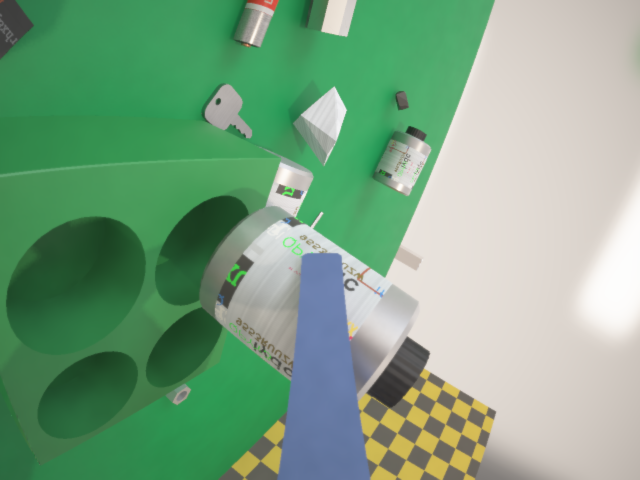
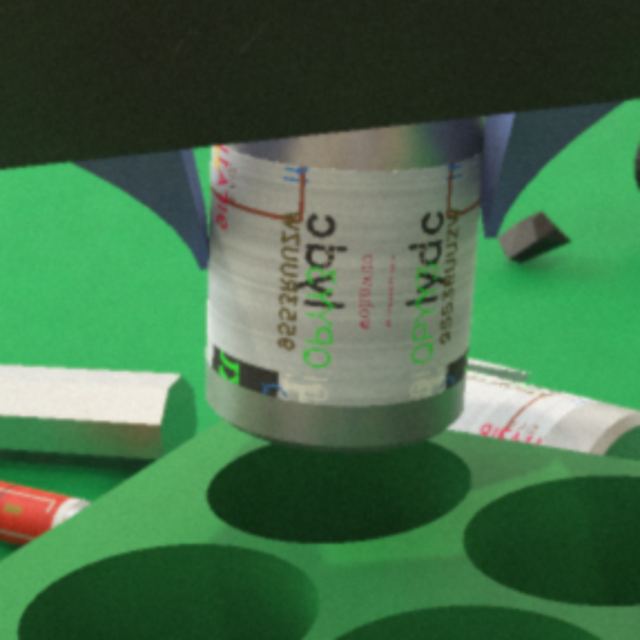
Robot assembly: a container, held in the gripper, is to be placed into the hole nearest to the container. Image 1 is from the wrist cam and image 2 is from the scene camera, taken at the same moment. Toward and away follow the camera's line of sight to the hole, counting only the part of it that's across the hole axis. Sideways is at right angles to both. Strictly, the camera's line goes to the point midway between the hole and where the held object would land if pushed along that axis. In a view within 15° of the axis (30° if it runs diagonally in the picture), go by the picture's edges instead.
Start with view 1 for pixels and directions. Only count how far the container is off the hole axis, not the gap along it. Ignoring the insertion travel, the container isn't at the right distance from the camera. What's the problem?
It's too far from the camera.

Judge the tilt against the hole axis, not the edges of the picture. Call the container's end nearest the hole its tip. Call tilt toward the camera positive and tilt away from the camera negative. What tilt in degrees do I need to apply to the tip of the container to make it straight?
-6°

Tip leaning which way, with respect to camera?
Toward the camera.

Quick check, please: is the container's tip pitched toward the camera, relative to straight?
Yes

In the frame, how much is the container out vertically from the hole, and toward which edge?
7 mm, toward the top edge

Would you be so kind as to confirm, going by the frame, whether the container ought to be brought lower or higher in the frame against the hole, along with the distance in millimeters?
Lower, 7 mm

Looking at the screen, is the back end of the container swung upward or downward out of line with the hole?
downward

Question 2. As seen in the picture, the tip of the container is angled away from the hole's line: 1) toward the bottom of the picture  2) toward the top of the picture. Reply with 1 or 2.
2
